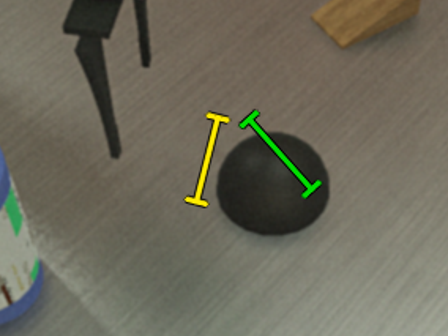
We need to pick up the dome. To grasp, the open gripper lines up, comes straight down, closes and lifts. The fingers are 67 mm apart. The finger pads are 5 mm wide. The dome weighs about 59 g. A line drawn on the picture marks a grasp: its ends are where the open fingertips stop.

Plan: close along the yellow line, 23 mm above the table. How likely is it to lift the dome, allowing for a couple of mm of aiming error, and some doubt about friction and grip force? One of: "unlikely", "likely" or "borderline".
unlikely
